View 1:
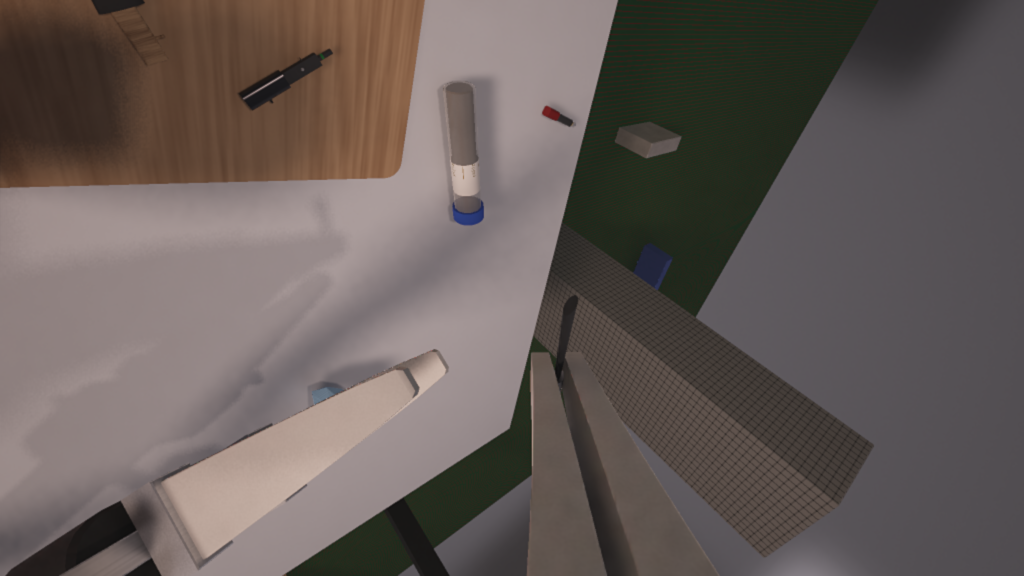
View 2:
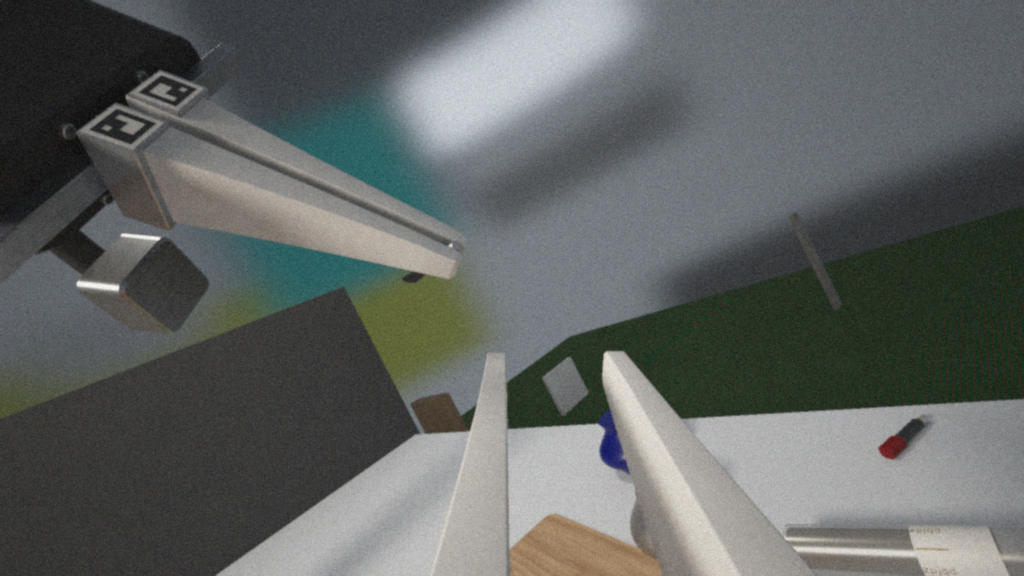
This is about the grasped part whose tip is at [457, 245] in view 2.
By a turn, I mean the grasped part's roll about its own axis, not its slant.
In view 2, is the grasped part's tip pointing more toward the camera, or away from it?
Toward
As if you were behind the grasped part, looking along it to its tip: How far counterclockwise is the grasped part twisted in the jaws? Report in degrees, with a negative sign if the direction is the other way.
-27.0
